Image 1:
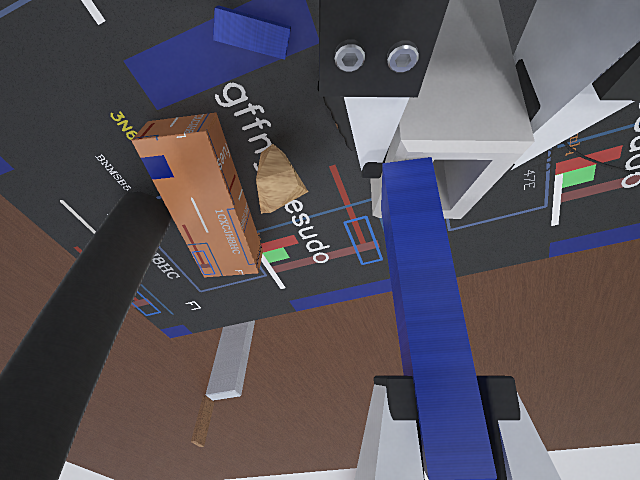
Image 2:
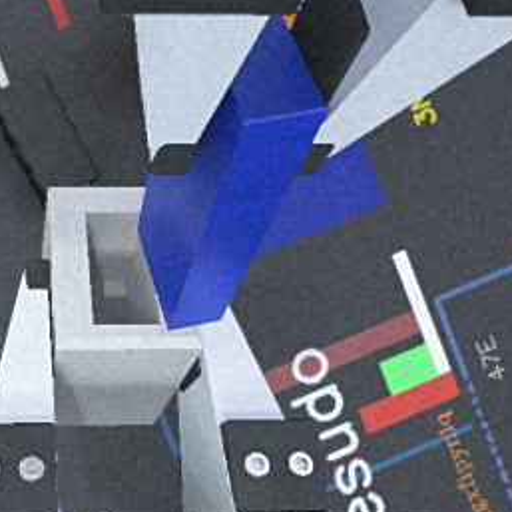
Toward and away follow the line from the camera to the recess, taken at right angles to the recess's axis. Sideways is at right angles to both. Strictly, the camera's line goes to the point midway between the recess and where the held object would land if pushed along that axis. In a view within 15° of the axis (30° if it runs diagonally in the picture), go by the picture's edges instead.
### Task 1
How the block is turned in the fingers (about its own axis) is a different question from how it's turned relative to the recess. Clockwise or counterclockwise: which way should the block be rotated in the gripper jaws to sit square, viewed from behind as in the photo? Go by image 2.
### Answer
Clockwise

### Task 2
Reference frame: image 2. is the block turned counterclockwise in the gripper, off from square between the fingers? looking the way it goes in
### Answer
yes

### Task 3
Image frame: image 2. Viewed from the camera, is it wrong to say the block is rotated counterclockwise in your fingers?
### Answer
No

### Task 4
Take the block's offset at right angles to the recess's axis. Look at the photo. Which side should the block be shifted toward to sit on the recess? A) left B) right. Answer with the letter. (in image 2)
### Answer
A

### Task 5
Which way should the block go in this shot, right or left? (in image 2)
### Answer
It should go left.

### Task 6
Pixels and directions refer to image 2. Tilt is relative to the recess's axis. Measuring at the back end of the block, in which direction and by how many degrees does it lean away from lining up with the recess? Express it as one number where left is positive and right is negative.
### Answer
+3°

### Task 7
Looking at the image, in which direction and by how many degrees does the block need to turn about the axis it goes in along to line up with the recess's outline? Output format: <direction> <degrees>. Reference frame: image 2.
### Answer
clockwise 9
